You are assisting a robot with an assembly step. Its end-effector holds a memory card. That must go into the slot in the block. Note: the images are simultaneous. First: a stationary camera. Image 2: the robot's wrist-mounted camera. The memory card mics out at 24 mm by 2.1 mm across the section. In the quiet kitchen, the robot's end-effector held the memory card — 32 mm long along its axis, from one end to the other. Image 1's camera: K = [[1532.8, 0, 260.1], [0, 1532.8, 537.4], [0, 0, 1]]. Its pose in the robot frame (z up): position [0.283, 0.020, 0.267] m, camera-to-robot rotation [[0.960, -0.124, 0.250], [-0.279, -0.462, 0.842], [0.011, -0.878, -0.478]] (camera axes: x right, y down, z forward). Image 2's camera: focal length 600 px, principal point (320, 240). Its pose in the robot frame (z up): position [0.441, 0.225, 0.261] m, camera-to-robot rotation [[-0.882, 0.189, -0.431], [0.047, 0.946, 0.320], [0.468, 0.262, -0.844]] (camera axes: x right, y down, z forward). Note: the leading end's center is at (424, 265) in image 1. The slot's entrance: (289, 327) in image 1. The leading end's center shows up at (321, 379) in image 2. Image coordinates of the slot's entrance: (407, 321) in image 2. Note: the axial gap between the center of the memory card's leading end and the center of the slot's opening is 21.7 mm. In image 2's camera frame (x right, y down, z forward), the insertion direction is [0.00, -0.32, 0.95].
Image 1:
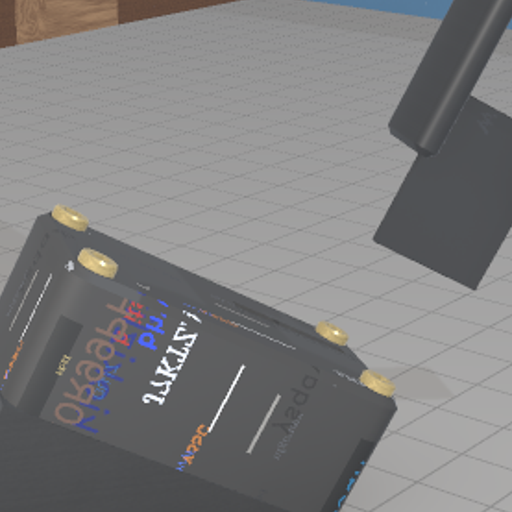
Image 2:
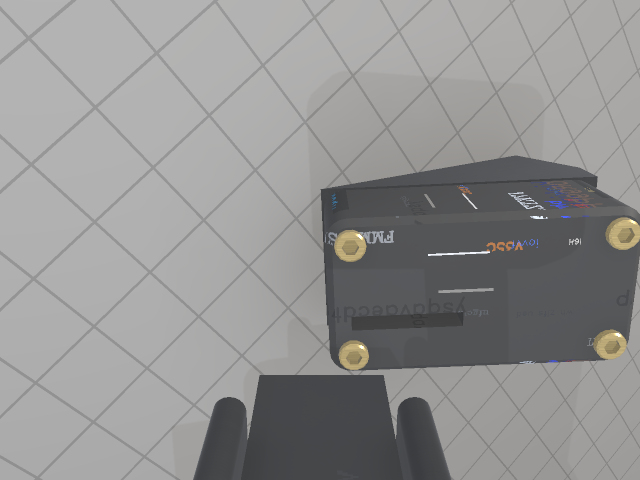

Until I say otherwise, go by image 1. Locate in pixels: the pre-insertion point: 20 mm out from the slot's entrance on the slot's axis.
(338, 235)

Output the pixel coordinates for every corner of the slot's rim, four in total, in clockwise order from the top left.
(231, 300), (340, 348), (346, 354), (236, 306)

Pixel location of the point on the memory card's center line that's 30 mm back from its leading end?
(502, 125)

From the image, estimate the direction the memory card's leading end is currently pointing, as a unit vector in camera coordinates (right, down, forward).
[-0.46, 0.83, 0.30]

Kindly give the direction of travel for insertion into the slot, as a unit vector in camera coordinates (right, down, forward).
[-0.46, 0.83, 0.30]

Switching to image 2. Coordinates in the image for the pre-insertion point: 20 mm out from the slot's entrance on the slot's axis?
(421, 367)

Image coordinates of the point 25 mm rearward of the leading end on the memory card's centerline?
(321, 466)

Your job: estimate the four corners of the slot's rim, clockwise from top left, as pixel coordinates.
(351, 316), (463, 312), (463, 325), (351, 330)

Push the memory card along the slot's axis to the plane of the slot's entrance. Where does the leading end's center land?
(321, 327)

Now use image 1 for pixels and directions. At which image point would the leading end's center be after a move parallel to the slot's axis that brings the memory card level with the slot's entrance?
(370, 362)

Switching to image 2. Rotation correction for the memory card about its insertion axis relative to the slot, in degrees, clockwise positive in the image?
-3

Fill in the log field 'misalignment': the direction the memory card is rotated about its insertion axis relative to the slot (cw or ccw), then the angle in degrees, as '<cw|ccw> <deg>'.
cw 3

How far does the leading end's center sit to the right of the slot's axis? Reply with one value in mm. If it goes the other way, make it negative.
-20

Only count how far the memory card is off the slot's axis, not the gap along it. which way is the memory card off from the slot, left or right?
left

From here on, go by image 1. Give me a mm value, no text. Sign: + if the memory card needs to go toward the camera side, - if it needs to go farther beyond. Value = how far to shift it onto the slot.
9
